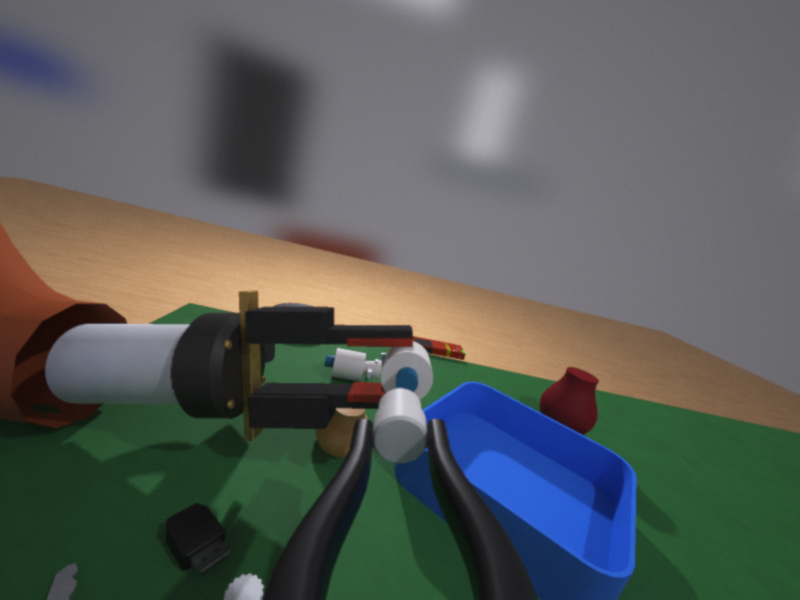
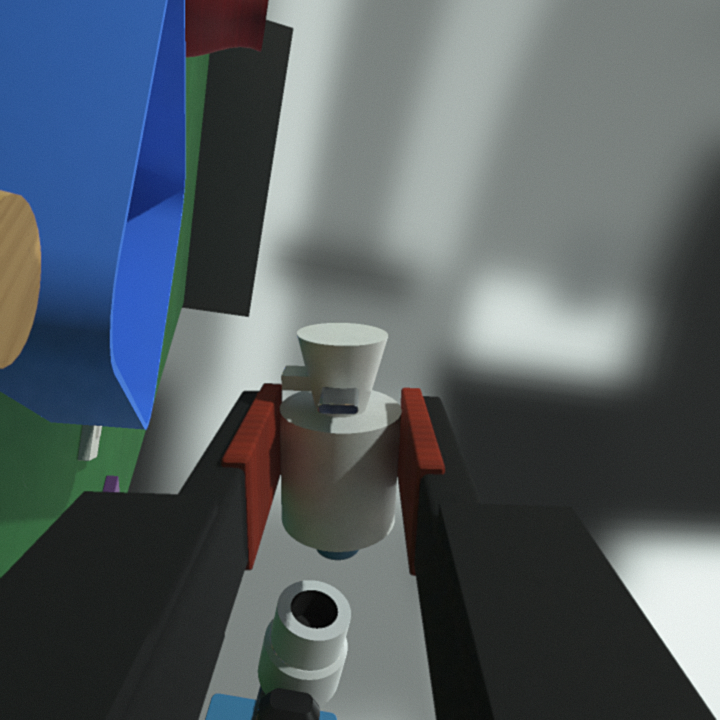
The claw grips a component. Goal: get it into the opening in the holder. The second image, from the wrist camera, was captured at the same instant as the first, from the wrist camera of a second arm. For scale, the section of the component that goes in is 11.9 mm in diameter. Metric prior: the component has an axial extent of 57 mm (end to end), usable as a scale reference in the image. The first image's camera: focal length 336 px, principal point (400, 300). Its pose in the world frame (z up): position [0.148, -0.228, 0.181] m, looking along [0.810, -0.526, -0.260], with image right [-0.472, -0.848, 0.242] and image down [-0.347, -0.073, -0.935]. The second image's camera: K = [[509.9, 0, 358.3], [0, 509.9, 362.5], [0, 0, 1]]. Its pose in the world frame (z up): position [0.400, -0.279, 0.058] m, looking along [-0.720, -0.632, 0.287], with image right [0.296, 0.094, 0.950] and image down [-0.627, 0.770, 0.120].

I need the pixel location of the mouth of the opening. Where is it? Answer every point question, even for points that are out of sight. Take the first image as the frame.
(399, 407)

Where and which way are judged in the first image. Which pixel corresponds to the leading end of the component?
(406, 383)

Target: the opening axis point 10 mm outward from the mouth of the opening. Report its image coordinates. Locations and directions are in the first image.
(399, 395)

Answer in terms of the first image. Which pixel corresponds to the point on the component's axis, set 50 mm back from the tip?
(407, 358)

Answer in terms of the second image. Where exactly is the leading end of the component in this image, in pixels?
(337, 545)

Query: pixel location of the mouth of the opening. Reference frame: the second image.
(314, 608)

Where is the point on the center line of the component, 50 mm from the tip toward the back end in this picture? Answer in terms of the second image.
(342, 361)

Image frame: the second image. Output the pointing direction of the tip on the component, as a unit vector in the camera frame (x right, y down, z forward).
[-0.03, 0.95, 0.30]

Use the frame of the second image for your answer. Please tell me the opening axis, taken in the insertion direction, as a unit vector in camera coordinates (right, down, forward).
[-0.22, 0.92, 0.32]

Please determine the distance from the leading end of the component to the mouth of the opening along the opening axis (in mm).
18.1 mm

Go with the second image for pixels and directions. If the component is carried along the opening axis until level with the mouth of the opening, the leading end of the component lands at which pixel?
(324, 599)

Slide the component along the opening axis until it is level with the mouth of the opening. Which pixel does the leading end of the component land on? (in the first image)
(407, 402)

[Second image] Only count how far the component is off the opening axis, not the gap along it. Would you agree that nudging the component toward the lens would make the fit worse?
No

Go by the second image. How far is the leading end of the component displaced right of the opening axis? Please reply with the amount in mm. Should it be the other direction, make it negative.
1.9

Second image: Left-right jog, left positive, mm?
1.9 mm

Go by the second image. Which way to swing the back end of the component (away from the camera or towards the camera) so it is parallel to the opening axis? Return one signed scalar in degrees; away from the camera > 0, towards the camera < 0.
0

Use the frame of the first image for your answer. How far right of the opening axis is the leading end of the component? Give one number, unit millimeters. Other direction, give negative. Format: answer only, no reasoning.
3.6
